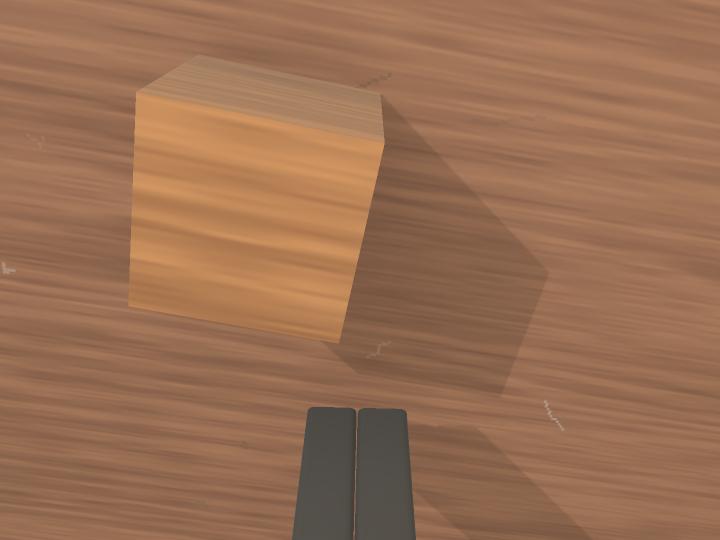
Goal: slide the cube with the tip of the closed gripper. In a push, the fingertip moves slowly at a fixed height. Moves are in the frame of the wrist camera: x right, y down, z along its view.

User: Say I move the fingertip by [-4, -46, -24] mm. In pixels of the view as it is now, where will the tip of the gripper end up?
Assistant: [334, 196]

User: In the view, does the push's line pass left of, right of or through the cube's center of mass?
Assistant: Right of it

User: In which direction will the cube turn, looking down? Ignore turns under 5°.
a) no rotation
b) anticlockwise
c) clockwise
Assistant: b
